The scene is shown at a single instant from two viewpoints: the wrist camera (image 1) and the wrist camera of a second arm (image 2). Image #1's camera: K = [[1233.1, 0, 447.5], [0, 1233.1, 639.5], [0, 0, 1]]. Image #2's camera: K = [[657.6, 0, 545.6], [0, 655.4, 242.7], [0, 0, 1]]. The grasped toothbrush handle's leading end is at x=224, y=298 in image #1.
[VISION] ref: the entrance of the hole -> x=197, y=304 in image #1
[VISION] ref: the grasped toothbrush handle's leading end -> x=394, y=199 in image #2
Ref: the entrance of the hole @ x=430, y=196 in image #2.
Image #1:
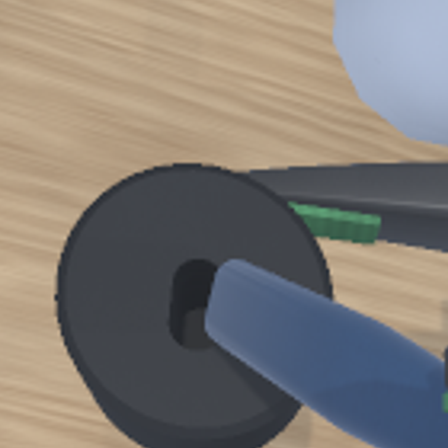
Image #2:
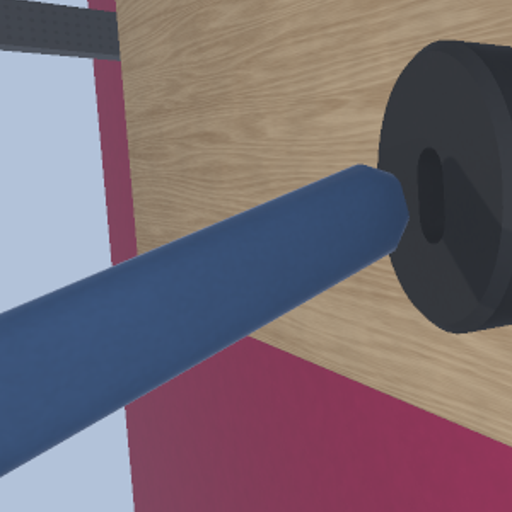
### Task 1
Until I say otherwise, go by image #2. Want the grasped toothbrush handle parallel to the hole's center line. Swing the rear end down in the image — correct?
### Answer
no

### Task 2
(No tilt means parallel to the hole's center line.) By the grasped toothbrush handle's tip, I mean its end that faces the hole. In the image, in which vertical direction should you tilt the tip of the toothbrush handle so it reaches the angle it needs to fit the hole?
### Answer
Down

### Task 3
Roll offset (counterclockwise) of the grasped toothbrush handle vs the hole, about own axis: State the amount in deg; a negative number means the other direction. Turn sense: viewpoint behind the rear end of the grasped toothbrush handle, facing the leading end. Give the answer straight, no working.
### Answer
-6

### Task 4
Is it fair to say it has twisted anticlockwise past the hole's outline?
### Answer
No
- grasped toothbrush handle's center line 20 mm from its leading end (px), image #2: x=271, y=260
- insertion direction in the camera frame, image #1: [-0.19, -0.03, 0.98]

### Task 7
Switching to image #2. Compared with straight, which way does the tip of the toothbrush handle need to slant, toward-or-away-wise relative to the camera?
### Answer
Toward the camera

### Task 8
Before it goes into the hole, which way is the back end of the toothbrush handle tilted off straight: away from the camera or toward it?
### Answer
The back end is tilted 17° toward the camera.
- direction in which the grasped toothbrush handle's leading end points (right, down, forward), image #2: [0.55, -0.41, 0.73]
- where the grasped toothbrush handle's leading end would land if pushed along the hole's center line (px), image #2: x=443, y=196
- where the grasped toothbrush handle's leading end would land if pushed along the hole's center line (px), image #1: x=224, y=309

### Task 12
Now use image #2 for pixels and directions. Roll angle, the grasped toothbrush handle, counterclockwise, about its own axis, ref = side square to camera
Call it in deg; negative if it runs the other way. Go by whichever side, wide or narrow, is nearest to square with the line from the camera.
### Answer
-19
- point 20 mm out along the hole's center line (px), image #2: x=293, y=202
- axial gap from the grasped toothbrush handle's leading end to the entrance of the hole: 7.5 mm

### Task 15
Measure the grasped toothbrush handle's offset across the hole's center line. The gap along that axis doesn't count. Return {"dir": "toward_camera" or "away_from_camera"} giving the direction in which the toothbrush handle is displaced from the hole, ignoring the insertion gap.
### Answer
{"dir": "toward_camera"}

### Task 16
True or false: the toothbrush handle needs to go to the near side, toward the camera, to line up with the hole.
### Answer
False
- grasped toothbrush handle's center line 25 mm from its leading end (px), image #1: x=271, y=325

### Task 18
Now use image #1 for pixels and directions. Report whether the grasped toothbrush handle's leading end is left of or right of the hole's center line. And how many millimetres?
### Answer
4.1 mm right
